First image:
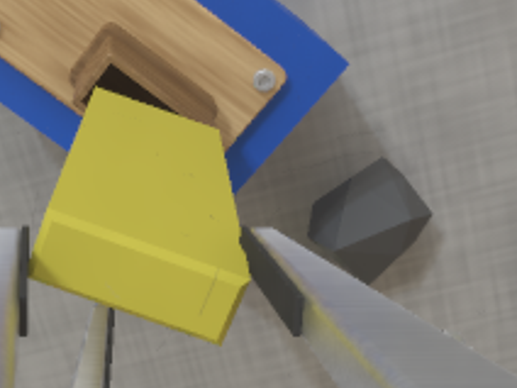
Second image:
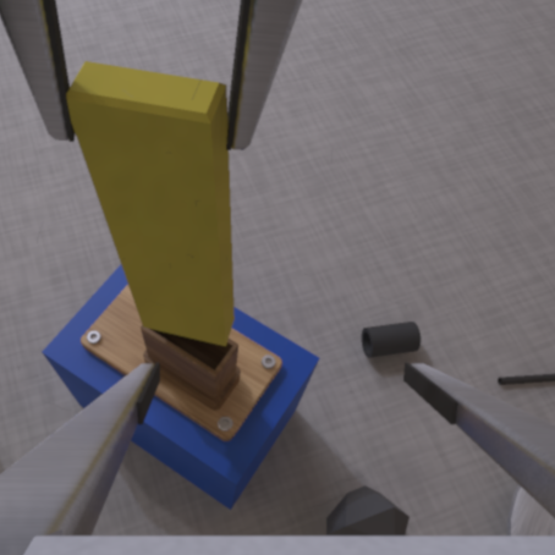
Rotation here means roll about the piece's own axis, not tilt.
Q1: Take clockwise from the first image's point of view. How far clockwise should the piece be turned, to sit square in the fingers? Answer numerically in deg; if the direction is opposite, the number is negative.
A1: -18
